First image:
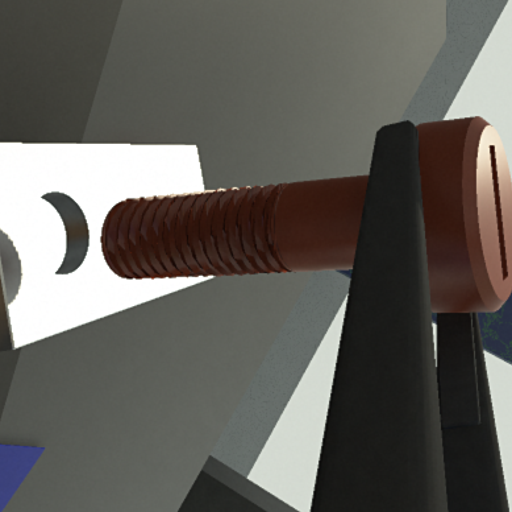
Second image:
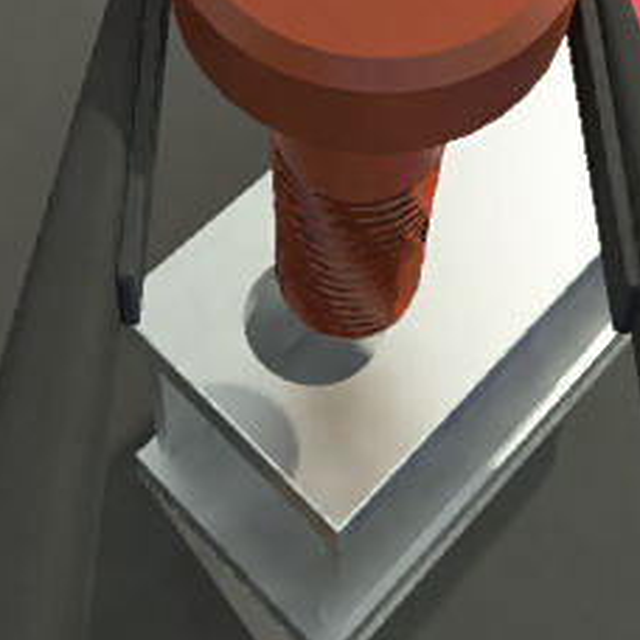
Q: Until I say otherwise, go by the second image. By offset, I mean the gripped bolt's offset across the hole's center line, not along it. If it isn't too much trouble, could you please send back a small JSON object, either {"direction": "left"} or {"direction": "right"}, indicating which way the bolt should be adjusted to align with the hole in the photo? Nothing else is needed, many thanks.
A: {"direction": "left"}
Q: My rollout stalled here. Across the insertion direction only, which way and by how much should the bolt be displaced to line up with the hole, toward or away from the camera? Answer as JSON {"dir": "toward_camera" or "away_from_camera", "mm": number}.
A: {"dir": "away_from_camera", "mm": 2.0}
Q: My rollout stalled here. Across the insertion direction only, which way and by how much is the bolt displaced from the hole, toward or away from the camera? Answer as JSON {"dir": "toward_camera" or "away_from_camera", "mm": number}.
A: {"dir": "toward_camera", "mm": 2.0}
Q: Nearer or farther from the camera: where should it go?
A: farther
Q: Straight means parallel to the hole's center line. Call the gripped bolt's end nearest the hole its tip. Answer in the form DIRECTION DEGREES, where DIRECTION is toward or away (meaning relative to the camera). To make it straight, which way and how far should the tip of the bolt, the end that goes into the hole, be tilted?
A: toward 7.9
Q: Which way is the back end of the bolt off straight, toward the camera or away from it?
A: Toward the camera, by 7.9°.
